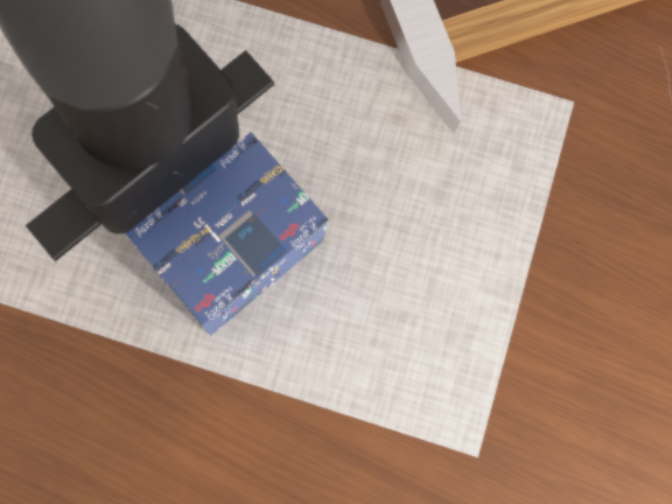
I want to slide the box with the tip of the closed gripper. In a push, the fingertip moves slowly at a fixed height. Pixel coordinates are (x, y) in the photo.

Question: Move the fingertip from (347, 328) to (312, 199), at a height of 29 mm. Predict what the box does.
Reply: It slides, and turns counterclockwise by about 30° (seen from above).

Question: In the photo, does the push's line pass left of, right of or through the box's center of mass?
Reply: Right of it

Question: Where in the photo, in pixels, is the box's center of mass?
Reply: (230, 237)

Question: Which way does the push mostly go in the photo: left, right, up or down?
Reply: up
